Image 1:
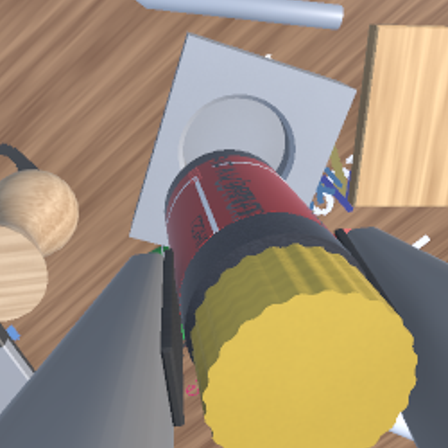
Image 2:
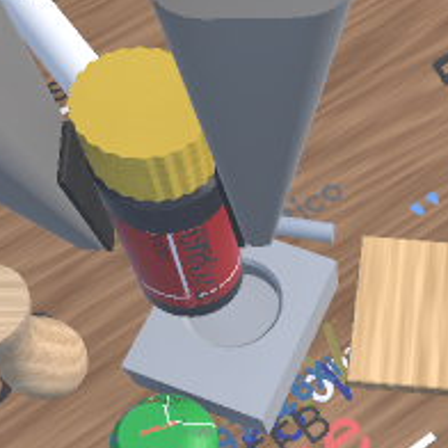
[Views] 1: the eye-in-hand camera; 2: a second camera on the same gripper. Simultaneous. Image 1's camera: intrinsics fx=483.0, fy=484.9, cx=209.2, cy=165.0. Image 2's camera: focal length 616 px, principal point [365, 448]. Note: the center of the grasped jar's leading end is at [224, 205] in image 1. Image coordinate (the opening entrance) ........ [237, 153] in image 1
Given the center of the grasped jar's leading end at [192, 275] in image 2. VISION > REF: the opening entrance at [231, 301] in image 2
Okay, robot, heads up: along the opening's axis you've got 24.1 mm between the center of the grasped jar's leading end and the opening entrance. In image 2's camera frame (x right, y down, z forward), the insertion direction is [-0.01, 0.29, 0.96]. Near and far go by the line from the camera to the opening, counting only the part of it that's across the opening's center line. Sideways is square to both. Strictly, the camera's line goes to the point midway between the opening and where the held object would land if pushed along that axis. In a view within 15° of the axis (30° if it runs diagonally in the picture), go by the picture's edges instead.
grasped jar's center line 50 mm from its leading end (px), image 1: [286, 333]
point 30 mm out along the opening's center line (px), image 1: [251, 192]
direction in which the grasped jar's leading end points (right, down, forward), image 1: [-0.15, -0.30, 0.94]
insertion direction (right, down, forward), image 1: [-0.06, -0.32, 0.94]
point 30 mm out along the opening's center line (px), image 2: [210, 247]
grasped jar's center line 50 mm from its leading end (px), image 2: [154, 143]
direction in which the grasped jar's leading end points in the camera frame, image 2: [-0.10, 0.30, 0.95]
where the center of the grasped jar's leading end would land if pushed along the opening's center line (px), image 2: [211, 315]
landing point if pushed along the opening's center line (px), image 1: [217, 172]
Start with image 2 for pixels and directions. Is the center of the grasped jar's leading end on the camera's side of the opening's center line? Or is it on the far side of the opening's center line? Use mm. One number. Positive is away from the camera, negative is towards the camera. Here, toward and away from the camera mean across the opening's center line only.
-2
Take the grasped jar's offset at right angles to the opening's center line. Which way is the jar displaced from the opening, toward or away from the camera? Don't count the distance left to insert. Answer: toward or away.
toward
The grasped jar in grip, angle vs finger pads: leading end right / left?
left
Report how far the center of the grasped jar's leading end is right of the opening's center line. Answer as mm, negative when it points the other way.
-8
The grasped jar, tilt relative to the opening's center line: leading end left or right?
left
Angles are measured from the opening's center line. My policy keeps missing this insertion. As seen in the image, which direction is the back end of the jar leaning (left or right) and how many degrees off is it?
Right, 5 degrees
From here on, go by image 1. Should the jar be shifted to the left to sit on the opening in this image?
No
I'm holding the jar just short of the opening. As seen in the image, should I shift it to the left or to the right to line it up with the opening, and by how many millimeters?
To the right, 7 mm
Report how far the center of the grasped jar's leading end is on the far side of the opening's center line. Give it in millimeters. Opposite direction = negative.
+4
